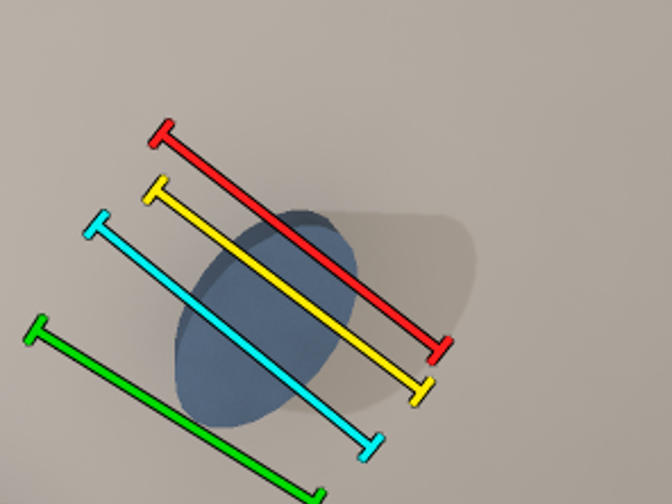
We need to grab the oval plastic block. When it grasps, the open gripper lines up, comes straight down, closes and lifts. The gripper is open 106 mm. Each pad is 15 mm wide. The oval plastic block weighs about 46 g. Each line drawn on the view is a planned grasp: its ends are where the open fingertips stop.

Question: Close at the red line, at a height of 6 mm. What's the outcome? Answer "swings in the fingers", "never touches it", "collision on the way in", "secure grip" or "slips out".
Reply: secure grip
